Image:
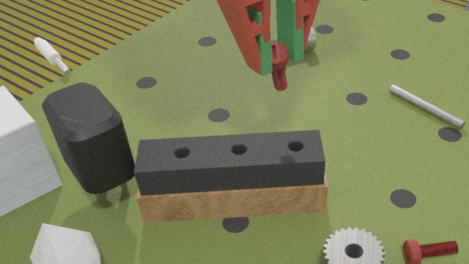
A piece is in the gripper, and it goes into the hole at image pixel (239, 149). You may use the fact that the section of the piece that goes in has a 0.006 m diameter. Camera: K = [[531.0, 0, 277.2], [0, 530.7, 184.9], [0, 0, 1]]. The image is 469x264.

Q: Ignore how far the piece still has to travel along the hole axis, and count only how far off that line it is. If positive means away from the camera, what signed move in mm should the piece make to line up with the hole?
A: -19 mm
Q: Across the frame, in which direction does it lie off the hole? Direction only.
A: right
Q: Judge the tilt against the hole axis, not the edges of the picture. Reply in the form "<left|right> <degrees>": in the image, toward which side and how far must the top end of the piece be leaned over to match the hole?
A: right 7.6
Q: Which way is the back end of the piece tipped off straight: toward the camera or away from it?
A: The back end is tipped toward the camera.
